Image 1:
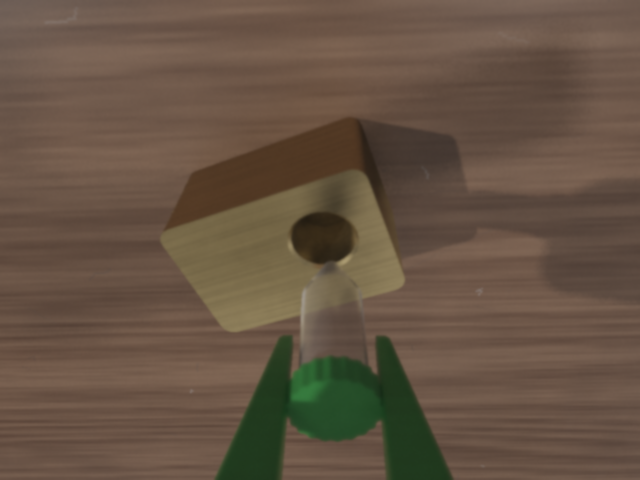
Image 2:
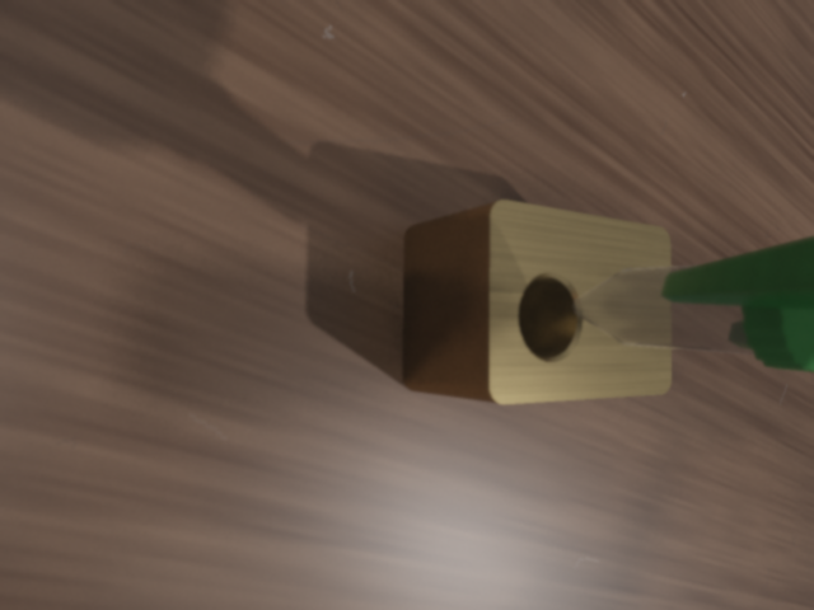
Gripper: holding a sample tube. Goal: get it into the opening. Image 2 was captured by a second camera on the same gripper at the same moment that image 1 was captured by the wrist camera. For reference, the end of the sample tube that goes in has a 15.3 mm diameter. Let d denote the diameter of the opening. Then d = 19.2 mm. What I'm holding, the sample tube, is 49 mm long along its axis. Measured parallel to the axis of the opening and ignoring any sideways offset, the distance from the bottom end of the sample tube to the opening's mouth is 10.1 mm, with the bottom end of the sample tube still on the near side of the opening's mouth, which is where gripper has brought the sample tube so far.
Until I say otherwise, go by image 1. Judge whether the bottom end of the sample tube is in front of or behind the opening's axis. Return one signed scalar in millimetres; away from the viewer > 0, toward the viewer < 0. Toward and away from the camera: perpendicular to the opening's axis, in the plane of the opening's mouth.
1

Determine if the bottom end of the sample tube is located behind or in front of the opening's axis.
Behind

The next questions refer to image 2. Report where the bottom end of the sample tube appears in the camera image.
[579, 306]

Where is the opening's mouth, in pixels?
[551, 317]

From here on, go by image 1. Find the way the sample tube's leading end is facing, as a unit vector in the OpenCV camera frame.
[0.00, -0.55, 0.83]

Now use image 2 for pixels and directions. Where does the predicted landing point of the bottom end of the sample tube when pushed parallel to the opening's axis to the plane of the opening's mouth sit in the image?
[546, 308]

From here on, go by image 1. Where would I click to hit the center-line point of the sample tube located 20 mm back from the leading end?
[332, 314]

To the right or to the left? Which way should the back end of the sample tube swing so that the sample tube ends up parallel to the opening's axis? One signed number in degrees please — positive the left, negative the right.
1.0

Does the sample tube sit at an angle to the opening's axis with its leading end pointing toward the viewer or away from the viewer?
Away

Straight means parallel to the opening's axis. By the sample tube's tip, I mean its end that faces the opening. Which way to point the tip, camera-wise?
Toward the camera.

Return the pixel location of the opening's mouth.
[323, 241]

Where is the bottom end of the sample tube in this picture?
[331, 266]

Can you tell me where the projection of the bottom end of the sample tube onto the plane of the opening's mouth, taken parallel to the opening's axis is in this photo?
[331, 245]

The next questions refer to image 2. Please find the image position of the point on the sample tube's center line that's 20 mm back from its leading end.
[656, 307]

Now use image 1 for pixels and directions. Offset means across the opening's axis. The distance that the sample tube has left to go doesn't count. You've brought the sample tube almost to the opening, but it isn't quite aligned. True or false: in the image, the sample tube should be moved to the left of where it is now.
True

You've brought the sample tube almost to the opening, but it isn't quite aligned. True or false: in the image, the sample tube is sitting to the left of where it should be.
False
